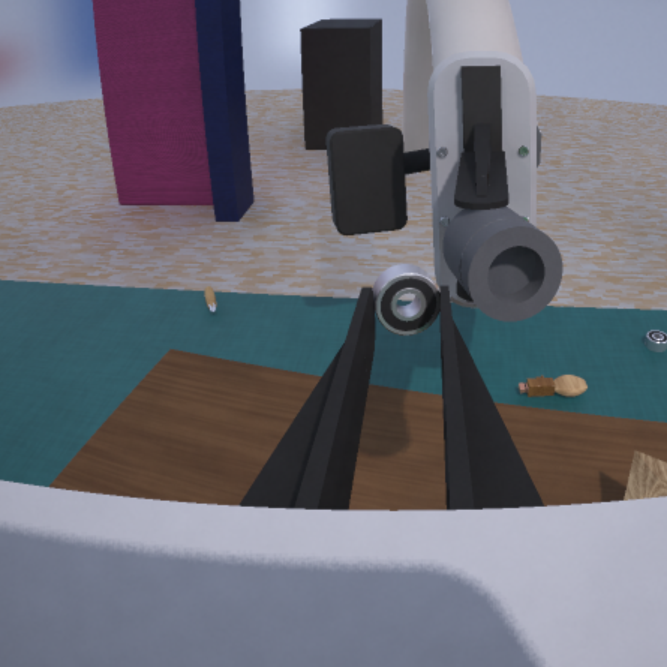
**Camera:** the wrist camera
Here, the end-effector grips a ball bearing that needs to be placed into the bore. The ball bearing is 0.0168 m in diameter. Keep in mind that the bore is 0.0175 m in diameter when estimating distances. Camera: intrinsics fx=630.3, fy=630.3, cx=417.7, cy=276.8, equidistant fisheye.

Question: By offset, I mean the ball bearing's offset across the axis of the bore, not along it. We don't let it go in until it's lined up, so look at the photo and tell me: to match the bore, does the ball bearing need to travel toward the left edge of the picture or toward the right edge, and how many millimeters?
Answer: Toward the right edge, 34 mm
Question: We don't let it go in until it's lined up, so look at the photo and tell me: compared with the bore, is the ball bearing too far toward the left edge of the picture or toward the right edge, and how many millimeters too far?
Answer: Toward the left edge, 34 mm
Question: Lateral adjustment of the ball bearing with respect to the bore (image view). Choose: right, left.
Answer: Right
